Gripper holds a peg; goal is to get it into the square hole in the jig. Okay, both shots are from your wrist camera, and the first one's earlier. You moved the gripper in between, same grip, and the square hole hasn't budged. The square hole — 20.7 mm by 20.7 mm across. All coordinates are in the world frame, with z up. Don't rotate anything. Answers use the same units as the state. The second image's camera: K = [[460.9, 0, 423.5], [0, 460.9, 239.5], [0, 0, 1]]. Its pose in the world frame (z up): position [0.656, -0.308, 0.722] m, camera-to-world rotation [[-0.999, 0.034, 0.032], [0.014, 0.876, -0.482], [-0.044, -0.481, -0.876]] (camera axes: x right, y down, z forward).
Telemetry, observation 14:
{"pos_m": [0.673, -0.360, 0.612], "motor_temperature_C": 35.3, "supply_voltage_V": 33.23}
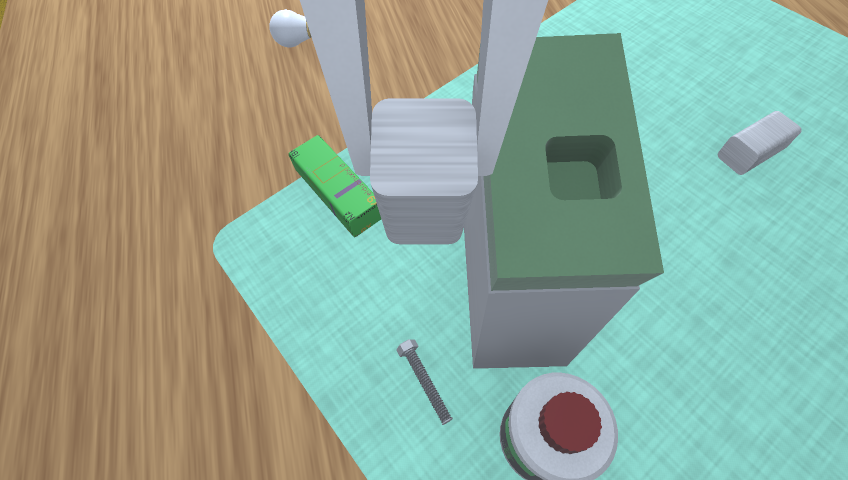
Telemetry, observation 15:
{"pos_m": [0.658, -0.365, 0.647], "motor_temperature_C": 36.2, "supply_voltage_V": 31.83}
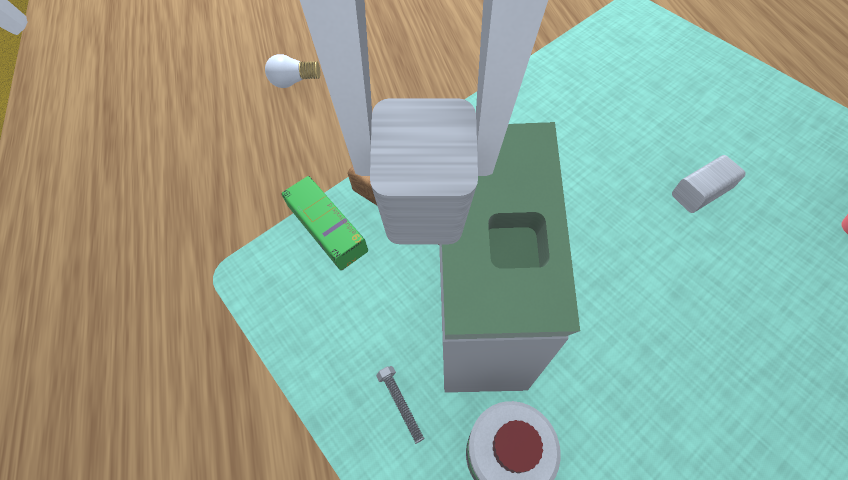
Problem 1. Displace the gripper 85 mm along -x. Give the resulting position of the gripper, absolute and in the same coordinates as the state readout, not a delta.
[0.573, -0.365, 0.647]
